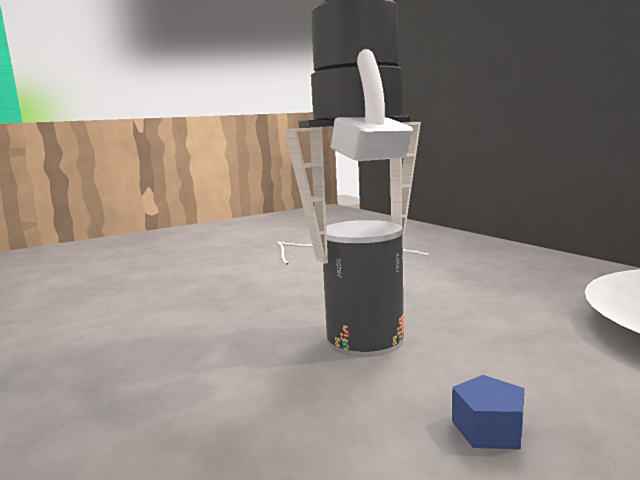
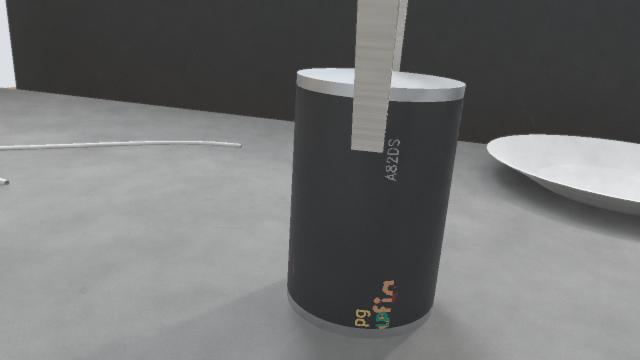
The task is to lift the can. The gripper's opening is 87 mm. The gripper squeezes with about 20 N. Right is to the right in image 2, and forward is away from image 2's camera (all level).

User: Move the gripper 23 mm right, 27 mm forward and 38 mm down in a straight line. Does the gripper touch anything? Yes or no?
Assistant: Yes
